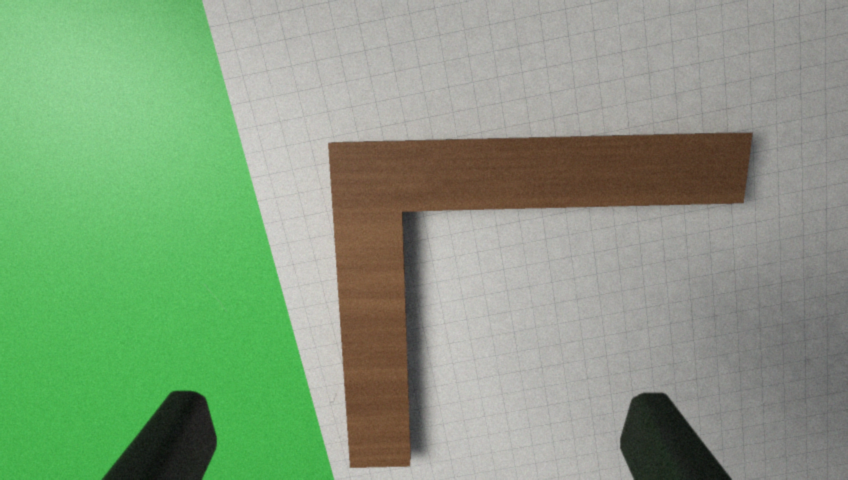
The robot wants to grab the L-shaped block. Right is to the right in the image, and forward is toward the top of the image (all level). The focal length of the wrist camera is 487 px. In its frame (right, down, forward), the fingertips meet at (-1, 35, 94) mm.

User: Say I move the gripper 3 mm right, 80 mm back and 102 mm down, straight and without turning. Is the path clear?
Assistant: Yes

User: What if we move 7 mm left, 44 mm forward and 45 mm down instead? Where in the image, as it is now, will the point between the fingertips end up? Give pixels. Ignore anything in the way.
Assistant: (394, 170)

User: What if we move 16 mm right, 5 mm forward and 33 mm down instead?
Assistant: (481, 328)
